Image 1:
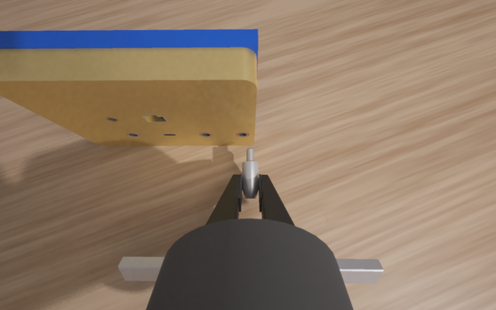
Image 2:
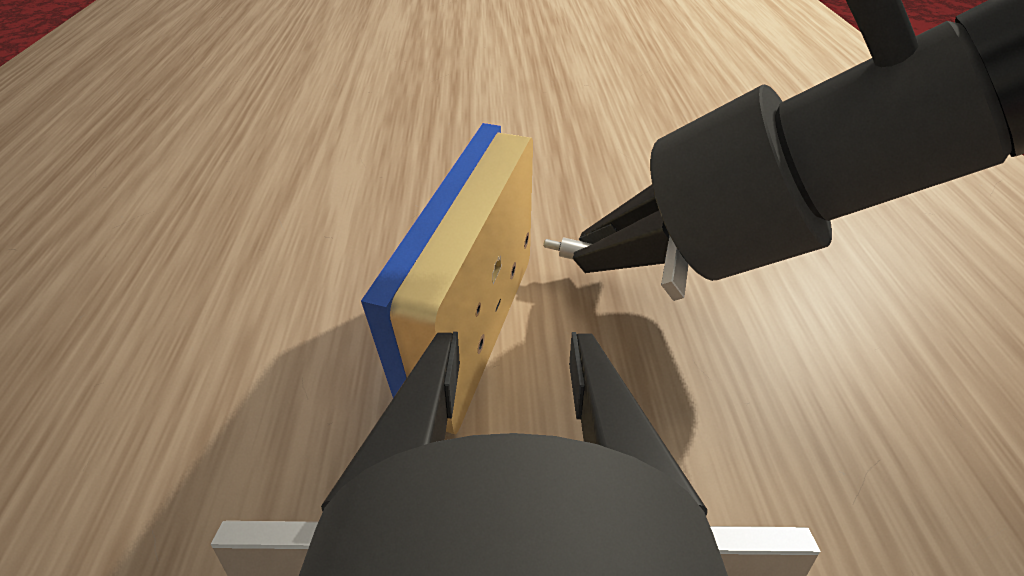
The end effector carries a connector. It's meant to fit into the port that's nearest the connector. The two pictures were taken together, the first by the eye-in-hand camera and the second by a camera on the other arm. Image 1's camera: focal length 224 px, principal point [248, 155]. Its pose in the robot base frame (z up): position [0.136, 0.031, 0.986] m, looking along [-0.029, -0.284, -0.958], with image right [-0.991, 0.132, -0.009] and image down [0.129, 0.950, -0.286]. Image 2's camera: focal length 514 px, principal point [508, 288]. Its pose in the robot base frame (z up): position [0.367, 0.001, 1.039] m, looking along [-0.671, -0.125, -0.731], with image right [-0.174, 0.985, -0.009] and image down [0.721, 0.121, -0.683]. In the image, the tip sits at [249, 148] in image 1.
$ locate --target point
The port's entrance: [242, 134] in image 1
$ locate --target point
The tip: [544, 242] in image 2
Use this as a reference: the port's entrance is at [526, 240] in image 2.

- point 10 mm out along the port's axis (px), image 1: [242, 147]
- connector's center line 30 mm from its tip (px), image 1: [250, 188]
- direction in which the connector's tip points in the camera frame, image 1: [-0.01, -0.97, 0.24]
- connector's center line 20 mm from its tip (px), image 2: [575, 250]
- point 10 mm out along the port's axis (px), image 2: [542, 243]
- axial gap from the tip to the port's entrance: 9.7 mm
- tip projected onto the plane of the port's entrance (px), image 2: [528, 239]
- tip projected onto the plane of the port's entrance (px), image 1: [249, 136]
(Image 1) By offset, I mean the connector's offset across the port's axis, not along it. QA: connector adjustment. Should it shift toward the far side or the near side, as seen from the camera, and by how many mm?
Near side, 4.1 mm
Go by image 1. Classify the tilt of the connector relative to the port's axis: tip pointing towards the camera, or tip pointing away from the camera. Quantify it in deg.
towards, 3°
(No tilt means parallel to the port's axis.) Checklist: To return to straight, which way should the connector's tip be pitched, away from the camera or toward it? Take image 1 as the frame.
The tip should be pitched 3° away from the camera.
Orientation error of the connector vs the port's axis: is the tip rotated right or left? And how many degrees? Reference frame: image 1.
left, 1°
